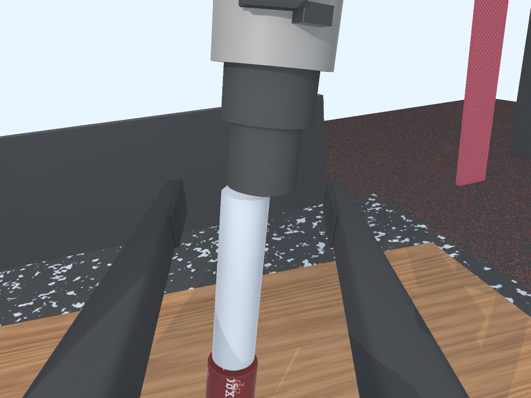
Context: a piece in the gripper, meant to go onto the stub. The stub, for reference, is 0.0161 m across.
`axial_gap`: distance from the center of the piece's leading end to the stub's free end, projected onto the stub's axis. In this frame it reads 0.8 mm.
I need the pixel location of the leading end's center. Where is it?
(261, 186)

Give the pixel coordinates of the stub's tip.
(246, 186)

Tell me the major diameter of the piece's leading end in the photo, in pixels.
69 px

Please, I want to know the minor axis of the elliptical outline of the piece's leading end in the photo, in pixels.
19 px

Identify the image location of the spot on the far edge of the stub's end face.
(247, 181)

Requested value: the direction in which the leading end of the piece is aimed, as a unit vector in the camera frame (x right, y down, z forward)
[-0.09, 0.95, 0.31]

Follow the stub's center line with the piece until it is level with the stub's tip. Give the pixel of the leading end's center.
(261, 188)

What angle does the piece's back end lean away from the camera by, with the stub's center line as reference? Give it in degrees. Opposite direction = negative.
0
